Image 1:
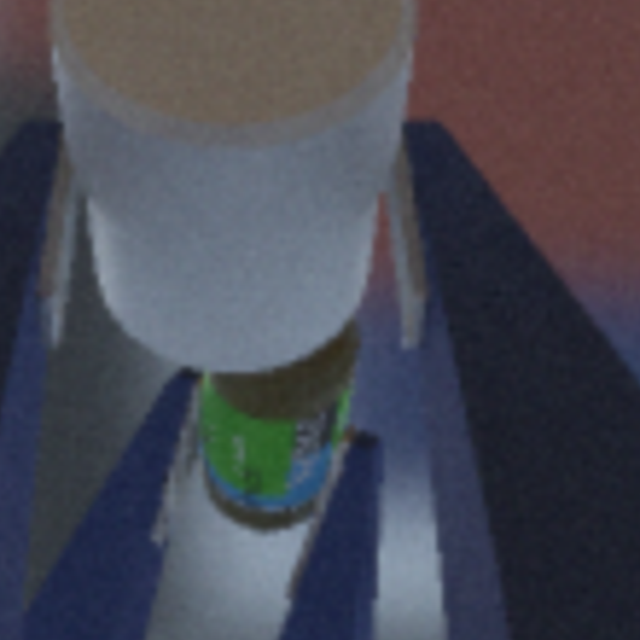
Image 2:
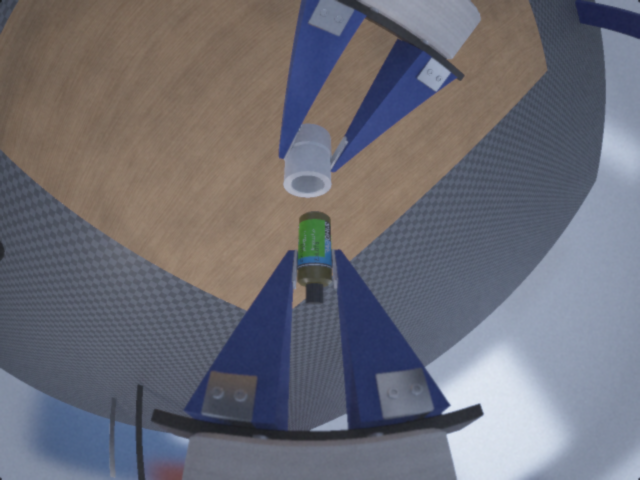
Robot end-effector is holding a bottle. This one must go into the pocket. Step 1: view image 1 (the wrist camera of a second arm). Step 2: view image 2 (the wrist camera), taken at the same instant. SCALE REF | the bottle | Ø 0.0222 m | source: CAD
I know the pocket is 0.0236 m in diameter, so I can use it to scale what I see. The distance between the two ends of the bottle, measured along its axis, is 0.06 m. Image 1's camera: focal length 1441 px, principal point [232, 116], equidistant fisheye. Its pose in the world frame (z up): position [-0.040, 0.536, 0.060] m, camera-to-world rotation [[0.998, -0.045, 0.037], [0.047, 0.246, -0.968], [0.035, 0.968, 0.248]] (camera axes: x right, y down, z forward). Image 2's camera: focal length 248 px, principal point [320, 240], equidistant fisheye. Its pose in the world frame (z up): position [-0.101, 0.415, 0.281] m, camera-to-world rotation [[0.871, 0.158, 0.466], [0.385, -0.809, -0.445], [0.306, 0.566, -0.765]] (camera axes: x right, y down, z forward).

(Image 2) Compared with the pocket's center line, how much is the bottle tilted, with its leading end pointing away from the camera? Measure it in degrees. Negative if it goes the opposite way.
1

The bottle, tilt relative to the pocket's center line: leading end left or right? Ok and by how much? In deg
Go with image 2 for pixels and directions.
Right, 1°

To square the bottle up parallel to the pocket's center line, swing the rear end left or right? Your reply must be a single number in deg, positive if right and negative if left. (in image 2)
1

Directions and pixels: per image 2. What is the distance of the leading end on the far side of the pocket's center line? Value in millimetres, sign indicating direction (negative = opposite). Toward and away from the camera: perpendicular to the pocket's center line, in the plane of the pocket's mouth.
5

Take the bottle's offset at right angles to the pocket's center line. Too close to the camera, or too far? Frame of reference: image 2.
Too far.
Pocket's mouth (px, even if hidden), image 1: [232, 253]
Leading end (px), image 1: [282, 329]
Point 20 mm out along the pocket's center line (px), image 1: [232, 334]
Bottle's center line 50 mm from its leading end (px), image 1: [266, 481]
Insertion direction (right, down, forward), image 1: [0.00, -0.63, -0.77]
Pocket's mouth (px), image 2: [307, 185]
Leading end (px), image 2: [314, 217]
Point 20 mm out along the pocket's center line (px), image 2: [307, 209]
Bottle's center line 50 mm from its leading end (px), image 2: [314, 288]
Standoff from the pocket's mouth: 23 mm
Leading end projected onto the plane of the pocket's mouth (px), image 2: [314, 189]
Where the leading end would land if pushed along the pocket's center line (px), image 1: [287, 235]

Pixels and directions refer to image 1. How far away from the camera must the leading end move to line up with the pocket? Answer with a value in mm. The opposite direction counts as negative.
-3
